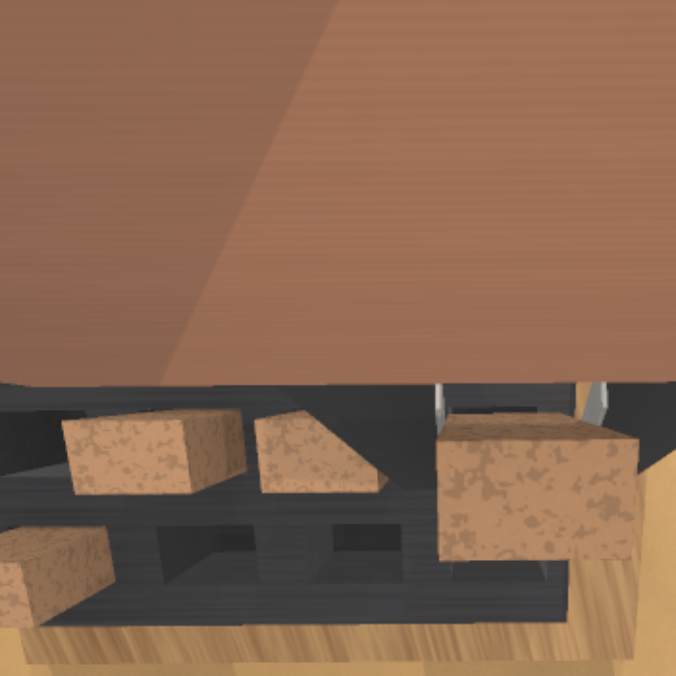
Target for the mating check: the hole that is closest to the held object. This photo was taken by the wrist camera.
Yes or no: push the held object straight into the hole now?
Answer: Yes. It's lined up and straight, so slide it straight in.
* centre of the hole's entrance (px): [499, 440]
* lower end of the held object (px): [503, 447]
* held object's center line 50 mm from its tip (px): [526, 485]
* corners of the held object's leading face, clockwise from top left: [448, 413], [559, 412], [557, 480], [450, 481]
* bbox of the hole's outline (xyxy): [448, 406, 551, 473]
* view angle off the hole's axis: 5.1°
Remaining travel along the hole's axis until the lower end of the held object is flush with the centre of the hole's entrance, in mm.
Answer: Hard to tell when looking along the axis: probably 7 to 23 mm. A look from the side would settle it.
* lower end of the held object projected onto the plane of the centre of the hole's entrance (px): [499, 439]
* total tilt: 0.4°
